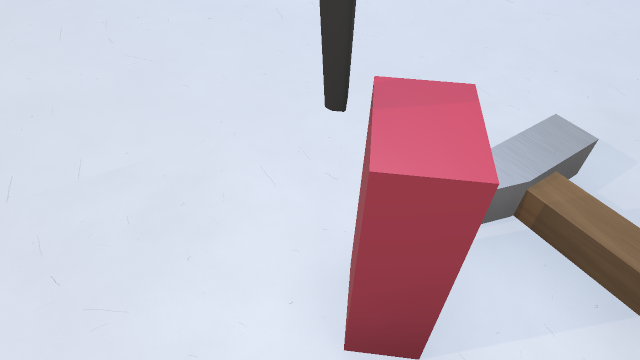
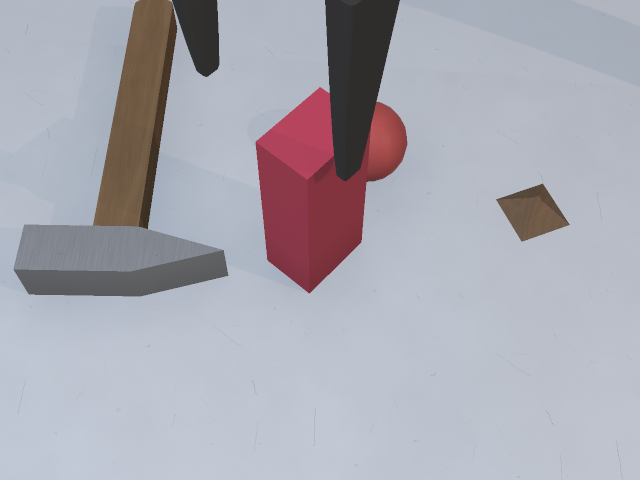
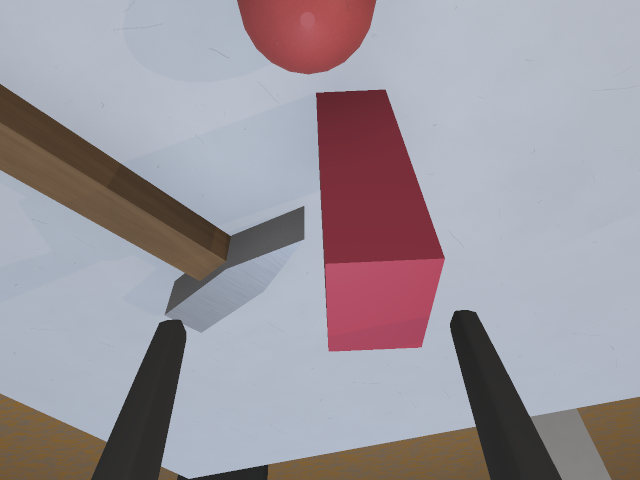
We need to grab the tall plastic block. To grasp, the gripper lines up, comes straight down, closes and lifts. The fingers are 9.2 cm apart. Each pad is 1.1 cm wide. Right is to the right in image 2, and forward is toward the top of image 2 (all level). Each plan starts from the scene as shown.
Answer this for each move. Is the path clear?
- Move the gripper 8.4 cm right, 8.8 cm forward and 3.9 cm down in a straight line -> Yes.
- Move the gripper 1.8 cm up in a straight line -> Yes.
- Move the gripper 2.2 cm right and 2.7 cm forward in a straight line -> Yes.
